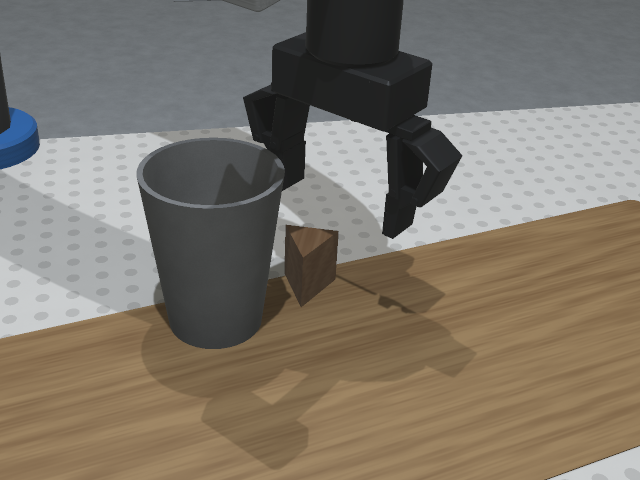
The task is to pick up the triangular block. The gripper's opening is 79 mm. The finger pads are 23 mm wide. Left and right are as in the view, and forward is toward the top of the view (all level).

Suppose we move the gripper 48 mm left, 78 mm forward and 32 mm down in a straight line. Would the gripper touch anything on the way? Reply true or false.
false
